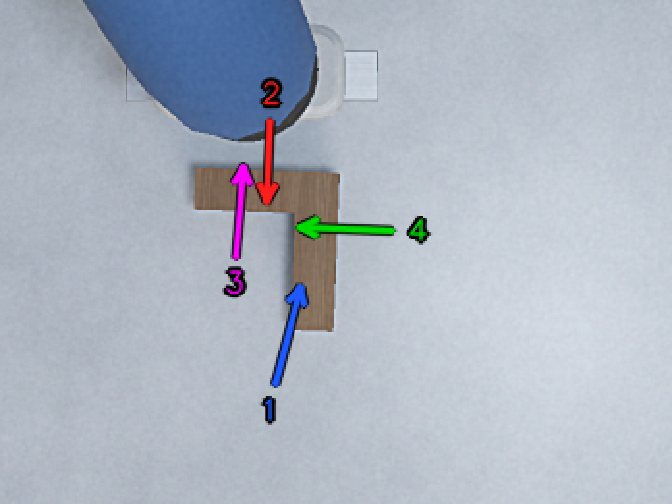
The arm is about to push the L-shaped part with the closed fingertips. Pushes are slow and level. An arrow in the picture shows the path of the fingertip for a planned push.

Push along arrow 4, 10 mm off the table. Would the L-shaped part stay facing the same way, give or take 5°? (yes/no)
yes
